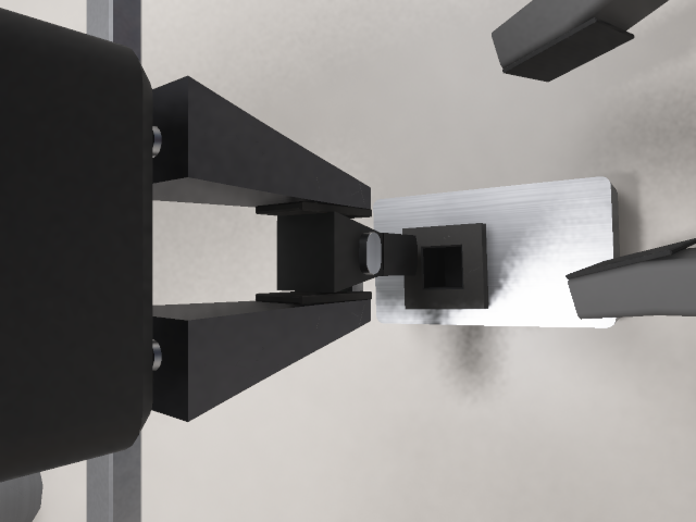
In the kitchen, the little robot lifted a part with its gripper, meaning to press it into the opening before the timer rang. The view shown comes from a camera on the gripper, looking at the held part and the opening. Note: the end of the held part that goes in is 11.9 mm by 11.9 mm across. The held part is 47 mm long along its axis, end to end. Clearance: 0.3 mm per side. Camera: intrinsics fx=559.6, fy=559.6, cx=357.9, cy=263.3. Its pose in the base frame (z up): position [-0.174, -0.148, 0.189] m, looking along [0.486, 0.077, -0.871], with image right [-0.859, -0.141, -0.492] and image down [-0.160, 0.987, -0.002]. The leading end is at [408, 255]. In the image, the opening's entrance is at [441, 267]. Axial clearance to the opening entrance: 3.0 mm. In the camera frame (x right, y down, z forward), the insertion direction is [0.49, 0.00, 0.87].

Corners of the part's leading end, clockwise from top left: [399, 245], [417, 245], [417, 266], [399, 266]
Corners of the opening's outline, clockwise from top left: [422, 248], [460, 246], [461, 287], [423, 288]
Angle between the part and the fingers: 3°
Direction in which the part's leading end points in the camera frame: [0.61, 0.01, 0.79]
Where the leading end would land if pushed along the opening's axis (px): [412, 256]

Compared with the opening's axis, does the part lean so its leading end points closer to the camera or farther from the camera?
Closer

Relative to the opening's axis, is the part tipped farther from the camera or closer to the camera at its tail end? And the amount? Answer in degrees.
8° farther

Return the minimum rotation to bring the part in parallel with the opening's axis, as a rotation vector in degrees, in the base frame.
[1, -8, 0]

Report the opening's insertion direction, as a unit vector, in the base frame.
[0.00, 0.00, -1.00]

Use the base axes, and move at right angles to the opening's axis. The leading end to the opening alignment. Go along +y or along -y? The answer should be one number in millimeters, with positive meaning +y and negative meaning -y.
2

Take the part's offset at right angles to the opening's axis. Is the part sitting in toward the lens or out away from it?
out

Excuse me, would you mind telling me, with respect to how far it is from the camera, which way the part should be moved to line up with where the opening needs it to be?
Nearer the camera

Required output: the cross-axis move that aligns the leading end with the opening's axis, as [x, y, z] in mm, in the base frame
[-10.3, 2.0, 0.0]
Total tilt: 8°
